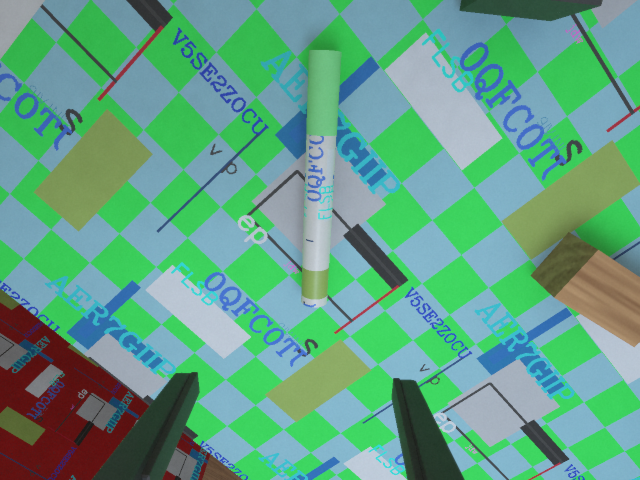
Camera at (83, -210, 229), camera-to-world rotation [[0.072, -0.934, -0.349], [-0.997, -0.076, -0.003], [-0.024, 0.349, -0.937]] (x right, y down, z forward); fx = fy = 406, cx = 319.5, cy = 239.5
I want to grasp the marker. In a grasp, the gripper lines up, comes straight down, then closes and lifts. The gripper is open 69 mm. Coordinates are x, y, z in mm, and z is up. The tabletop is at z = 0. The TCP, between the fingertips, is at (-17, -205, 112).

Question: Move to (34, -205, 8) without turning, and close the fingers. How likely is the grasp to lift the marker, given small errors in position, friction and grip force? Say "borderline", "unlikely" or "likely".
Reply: likely

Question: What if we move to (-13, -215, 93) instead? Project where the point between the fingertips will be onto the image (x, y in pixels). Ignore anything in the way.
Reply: (324, 346)

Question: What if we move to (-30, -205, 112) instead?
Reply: (293, 413)
